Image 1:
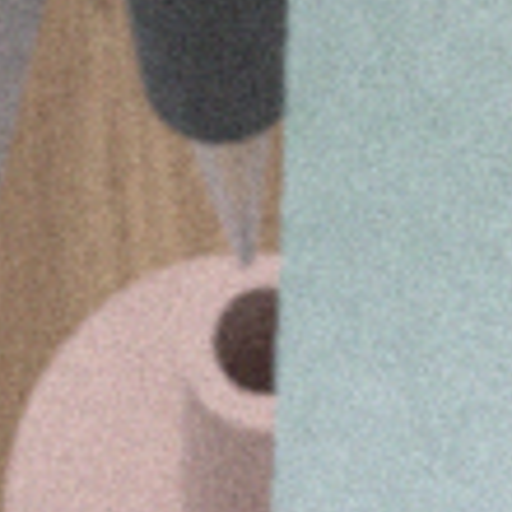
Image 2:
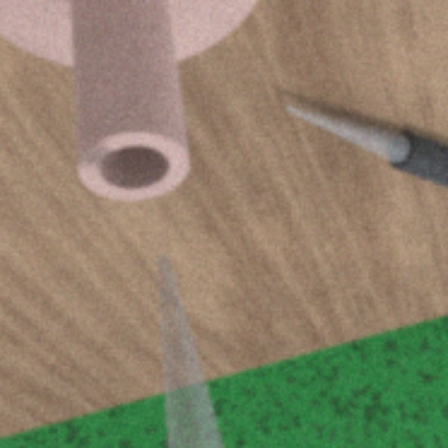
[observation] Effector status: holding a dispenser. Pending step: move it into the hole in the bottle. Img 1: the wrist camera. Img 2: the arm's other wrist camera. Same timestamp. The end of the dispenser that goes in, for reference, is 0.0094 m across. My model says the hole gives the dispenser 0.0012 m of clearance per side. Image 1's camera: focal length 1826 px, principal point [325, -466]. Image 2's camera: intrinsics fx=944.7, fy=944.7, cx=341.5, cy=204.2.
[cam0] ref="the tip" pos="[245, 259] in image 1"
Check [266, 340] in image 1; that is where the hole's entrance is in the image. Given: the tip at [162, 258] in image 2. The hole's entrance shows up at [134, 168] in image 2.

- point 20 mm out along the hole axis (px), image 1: [274, 267]
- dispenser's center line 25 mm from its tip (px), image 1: [234, 169]
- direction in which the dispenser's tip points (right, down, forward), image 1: [0.00, 0.64, 0.77]
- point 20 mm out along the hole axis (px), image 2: [143, 266]
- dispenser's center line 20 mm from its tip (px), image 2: [181, 363]
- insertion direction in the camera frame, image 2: [-0.19, -0.80, 0.56]
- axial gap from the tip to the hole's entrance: 18.1 mm
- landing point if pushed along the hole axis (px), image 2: [153, 169]
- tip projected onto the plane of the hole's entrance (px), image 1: [239, 325]
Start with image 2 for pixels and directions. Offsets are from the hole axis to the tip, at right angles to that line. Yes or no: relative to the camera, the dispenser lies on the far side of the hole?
Yes
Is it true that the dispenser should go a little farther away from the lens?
No
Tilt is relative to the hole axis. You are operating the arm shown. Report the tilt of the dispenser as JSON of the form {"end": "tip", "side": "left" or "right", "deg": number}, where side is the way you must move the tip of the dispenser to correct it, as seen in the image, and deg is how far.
{"end": "tip", "side": "right", "deg": 3}
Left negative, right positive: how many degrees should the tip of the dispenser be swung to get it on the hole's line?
3°
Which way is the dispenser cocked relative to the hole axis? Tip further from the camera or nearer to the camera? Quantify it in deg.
5° further
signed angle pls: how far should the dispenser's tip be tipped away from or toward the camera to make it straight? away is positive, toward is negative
-5°
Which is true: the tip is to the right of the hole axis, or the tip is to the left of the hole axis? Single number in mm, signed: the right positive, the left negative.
+3.2
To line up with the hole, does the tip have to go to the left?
yes
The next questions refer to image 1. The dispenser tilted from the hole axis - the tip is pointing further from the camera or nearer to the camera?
further
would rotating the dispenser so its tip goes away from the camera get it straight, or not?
no
